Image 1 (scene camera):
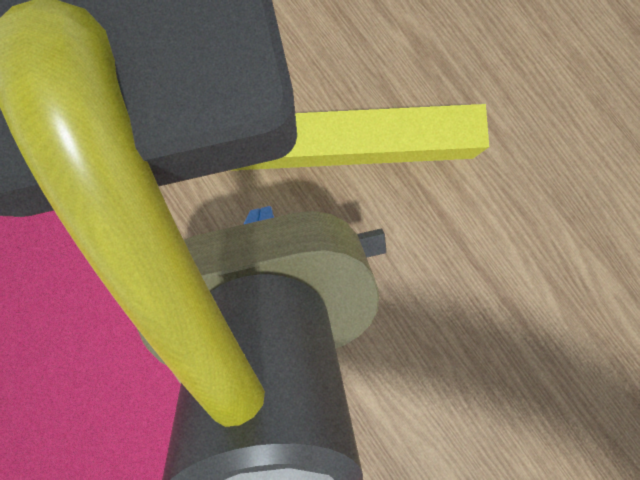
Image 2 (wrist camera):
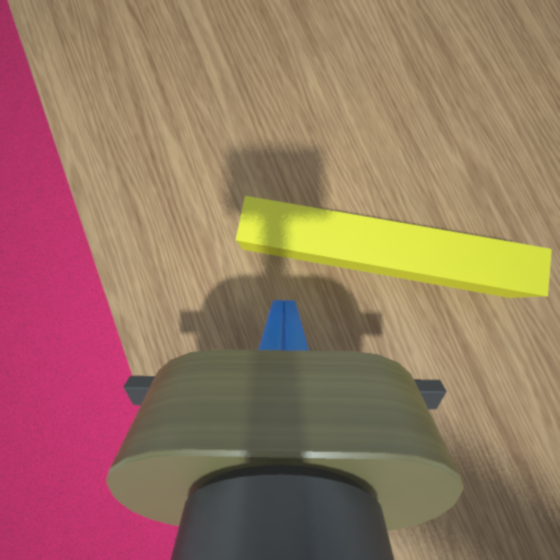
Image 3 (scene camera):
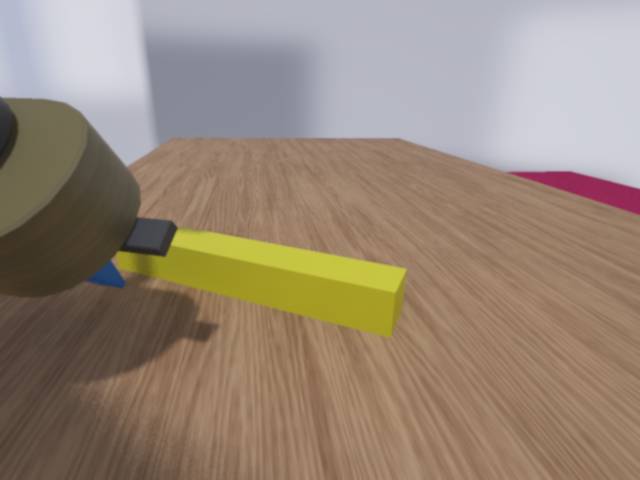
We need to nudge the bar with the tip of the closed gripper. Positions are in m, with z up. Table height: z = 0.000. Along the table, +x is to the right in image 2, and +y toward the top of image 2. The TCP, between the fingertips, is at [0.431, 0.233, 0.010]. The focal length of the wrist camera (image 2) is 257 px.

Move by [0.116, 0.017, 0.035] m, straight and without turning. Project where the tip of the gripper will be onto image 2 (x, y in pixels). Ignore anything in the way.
[538, 264]

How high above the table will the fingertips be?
0.046 m

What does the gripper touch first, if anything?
Nothing

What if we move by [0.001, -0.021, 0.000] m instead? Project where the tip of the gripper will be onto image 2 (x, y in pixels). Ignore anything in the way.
[286, 338]

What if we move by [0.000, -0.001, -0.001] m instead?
[284, 304]

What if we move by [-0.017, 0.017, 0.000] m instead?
[256, 273]

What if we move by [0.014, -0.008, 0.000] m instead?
[307, 316]
